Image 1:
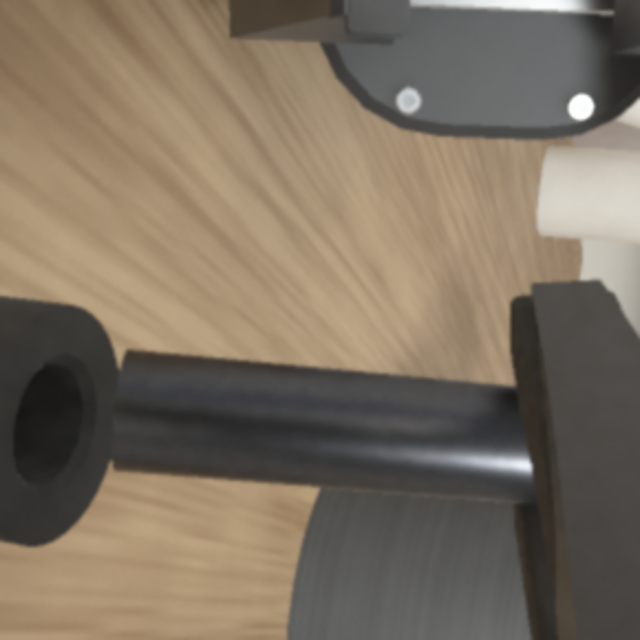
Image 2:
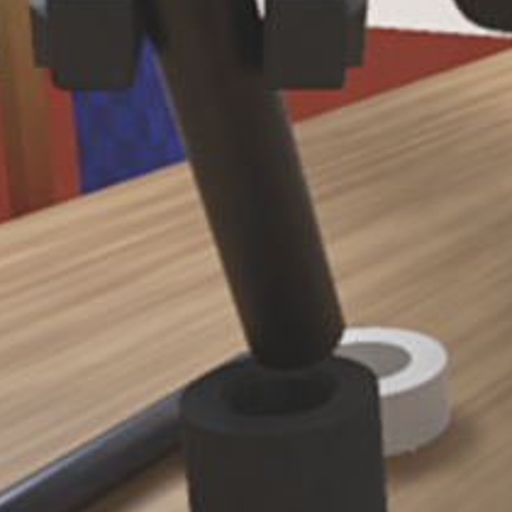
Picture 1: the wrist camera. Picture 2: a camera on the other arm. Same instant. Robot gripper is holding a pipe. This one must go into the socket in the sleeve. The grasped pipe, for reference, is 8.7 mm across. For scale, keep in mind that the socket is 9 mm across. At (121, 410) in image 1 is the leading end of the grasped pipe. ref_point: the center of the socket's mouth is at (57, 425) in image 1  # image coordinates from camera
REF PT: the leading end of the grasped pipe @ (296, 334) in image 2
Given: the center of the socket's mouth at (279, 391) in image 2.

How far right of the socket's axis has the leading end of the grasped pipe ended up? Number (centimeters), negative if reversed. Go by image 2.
0.2
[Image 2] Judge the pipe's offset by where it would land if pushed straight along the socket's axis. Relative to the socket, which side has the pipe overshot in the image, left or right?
Right
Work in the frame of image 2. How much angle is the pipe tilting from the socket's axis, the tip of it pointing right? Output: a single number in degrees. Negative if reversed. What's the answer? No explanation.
9
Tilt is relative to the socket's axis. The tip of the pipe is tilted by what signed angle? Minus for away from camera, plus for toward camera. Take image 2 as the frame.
-20°
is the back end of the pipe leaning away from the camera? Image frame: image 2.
no
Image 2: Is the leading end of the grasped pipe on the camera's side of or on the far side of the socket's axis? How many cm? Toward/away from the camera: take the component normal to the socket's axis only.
0.0 cm
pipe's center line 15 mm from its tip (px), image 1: (332, 428)
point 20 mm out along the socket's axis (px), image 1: (317, 466)
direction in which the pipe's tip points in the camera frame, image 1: [-0.99, -0.09, -0.14]
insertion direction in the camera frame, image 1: [-0.96, -0.13, 0.24]
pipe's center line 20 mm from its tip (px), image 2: (242, 152)
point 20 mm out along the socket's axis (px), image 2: (262, 173)
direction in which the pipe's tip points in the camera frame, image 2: [0.17, 0.83, 0.52]
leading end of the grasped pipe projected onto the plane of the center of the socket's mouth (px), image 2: (301, 391)
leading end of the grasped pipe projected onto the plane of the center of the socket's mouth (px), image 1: (56, 400)
